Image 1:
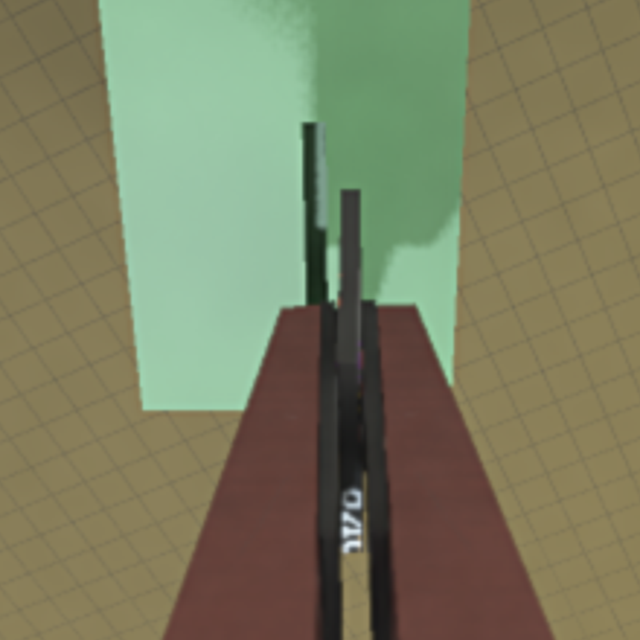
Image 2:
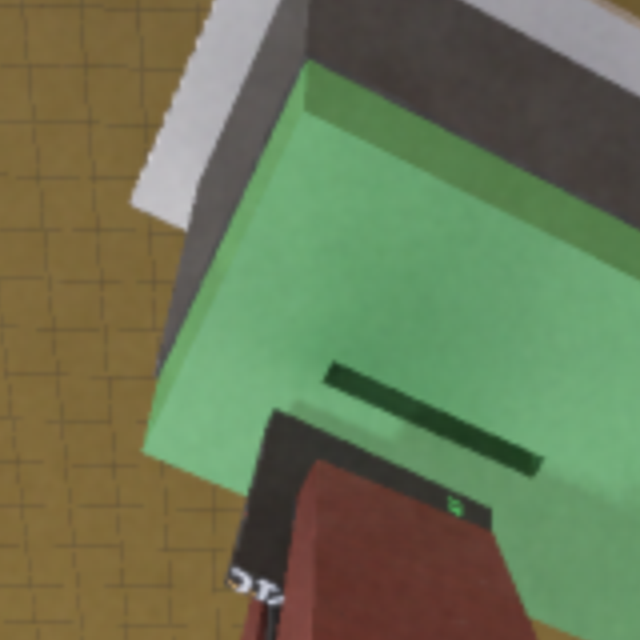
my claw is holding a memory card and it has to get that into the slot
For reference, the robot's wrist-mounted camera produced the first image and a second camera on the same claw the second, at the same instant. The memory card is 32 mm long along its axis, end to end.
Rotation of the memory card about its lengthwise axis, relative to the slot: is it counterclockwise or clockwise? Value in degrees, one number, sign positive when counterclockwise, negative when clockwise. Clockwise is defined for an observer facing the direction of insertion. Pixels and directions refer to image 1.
1
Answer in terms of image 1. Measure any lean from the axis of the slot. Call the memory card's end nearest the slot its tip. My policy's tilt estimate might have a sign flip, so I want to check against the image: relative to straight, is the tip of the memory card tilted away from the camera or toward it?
The tip is tilted toward the camera.
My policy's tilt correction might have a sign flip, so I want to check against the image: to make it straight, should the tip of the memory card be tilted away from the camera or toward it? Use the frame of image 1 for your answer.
The tip should be tilted away from the camera.
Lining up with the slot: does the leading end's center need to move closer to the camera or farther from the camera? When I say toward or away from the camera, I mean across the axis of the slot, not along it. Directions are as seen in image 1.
closer
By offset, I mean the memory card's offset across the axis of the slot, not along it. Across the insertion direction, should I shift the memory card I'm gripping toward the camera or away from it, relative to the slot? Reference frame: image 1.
I should shift it toward the camera.
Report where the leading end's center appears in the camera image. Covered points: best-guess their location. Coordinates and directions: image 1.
[352, 282]
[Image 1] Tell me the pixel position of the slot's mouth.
[315, 224]
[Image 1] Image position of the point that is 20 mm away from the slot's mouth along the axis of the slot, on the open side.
[314, 309]
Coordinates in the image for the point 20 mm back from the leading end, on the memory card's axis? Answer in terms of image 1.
[351, 388]
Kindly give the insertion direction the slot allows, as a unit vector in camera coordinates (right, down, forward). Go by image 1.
[-0.02, -0.58, 0.81]
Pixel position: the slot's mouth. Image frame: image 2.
[435, 421]
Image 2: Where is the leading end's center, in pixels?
[380, 466]
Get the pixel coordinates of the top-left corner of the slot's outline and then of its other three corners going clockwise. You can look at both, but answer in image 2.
[332, 360], [545, 458], [532, 478], [321, 382]
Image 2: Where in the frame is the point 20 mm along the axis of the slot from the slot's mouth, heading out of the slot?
[445, 521]
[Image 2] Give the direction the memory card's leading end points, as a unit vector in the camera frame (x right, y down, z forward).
[0.04, -0.53, 0.84]
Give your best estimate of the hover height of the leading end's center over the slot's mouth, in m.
0.006
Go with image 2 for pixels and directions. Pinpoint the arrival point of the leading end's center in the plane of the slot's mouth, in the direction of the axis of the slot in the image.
[379, 437]
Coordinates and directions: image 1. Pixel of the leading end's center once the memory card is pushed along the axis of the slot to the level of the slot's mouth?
[352, 258]
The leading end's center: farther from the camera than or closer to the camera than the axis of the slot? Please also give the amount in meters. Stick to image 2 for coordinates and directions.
0.001 m farther
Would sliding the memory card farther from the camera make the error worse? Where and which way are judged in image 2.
Yes
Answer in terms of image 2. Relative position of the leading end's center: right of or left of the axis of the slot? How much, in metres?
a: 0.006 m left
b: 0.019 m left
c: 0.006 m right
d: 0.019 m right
a
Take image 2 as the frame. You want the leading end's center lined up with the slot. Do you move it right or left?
right
